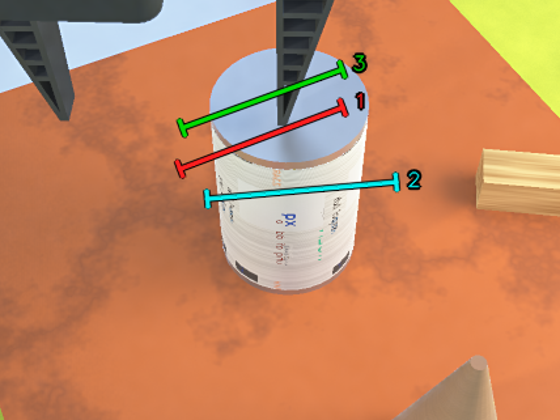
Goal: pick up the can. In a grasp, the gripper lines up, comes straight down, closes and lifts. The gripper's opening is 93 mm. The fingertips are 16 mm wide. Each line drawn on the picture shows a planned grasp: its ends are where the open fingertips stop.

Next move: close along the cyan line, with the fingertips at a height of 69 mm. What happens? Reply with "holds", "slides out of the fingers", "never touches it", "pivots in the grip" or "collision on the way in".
holds
